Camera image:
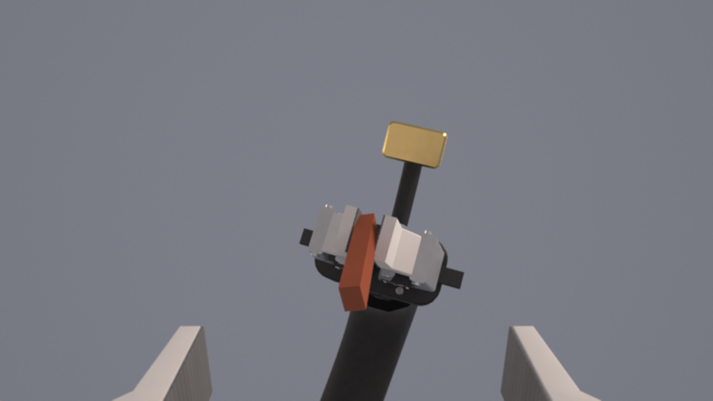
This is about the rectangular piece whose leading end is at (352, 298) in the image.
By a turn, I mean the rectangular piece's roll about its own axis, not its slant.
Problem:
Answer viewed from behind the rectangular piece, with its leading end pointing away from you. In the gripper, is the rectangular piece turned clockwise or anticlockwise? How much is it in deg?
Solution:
clockwise, 20 degrees

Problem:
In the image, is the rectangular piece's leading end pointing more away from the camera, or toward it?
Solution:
toward
